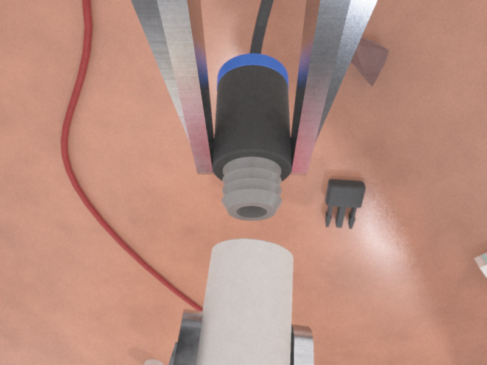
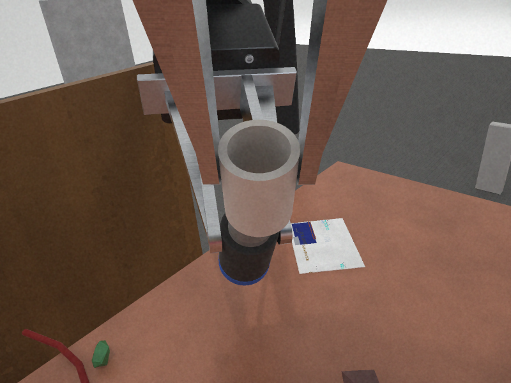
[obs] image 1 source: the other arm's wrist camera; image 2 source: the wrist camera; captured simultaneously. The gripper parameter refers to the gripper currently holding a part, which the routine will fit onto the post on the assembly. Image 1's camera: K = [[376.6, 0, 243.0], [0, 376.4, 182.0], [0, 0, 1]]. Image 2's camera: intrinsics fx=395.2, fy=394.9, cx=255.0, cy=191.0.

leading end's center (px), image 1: [252, 255]
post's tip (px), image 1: [251, 212]
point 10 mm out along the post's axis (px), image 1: [251, 245]
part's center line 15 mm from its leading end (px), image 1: [247, 308]
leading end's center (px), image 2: [258, 208]
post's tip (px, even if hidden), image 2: [252, 210]
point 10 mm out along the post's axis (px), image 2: [255, 197]
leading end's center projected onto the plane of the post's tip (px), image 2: [255, 222]
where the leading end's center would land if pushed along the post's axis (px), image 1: [252, 218]

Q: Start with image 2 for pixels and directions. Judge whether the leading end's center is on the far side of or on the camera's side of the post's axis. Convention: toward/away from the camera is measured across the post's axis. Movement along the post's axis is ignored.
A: camera's side

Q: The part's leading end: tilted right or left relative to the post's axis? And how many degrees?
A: 6.0° right

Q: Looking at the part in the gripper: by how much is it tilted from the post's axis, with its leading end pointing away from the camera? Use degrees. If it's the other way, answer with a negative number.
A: -3.3

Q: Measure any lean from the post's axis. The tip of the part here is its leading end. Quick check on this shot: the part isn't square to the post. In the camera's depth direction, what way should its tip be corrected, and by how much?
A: Away from the camera, 3.3°

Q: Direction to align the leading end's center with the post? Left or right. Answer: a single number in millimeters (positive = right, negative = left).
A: -2

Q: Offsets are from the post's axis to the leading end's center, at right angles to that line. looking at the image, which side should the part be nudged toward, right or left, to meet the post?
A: left

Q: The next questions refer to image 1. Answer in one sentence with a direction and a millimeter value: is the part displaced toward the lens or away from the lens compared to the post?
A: It is displaced 5 mm away from the lens.

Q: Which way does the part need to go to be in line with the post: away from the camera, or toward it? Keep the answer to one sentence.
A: It needs to go toward the camera.

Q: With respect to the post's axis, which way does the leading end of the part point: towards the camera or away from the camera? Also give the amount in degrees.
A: 5.1° away

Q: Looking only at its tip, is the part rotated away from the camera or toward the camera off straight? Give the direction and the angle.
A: Away from the camera, 5.1°
